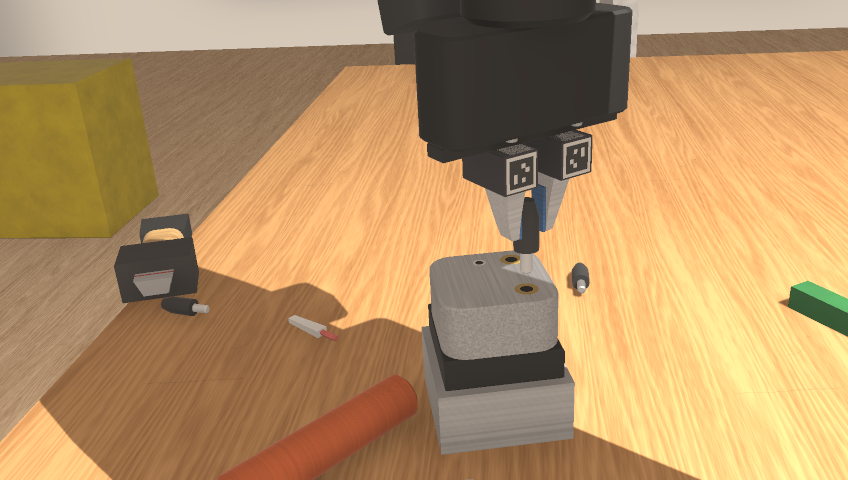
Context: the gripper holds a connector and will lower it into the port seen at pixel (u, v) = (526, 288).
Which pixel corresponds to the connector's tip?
[526, 272]
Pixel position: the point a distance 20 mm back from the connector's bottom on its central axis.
[526, 230]
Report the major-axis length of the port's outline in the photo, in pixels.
13 px
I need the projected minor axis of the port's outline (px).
6 px
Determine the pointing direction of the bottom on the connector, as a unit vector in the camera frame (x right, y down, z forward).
[0.05, 0.94, 0.35]
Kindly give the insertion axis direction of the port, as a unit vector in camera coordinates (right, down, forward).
[0.05, 0.91, 0.41]
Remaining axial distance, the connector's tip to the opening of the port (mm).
16.2 mm
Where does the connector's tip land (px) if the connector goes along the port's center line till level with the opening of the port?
[526, 303]
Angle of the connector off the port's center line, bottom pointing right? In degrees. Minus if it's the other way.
0
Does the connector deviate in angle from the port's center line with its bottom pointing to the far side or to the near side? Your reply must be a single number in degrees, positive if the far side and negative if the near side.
-4
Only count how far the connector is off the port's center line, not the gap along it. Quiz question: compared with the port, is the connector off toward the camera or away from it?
Toward it
